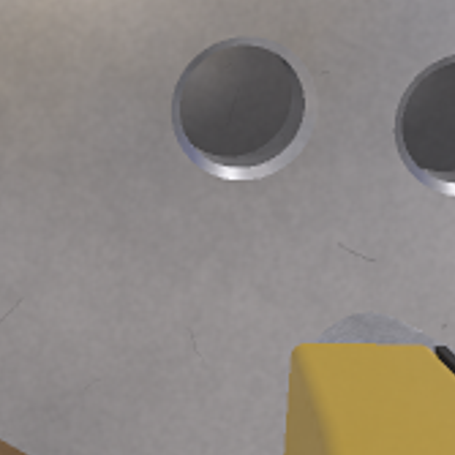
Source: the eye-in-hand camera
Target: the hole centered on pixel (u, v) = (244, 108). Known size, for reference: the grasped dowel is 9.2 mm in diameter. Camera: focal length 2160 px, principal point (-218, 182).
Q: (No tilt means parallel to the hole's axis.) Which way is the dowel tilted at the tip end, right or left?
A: Left
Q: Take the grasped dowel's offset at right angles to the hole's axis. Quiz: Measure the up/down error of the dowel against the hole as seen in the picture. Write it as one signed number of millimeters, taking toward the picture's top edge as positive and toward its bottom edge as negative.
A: -10.9 mm
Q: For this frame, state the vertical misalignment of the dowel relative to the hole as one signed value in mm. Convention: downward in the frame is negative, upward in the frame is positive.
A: -10.9 mm
